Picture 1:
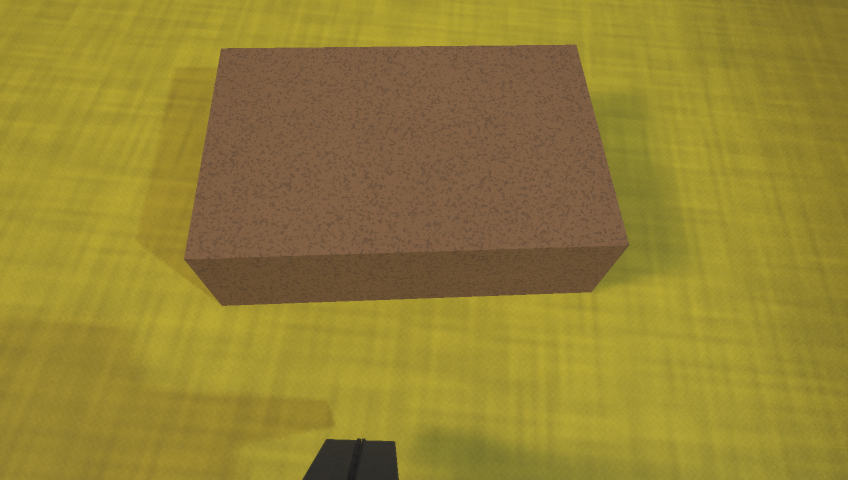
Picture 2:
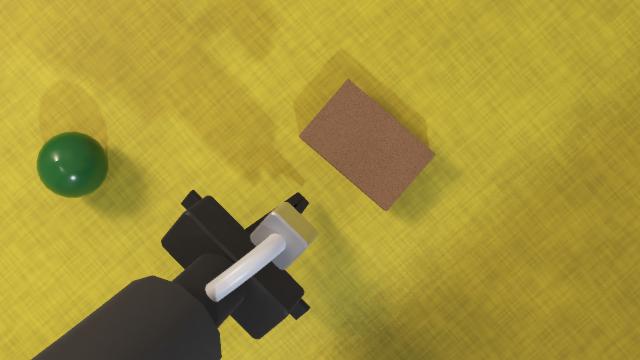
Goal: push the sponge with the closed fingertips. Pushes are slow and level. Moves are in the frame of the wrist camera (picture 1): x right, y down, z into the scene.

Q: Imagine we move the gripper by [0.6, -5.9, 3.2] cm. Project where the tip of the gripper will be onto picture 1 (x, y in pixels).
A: [396, 195]

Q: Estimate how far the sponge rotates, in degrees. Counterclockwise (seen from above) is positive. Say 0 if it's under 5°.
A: 0

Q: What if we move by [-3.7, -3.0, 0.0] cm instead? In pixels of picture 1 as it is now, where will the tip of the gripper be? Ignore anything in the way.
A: [194, 315]
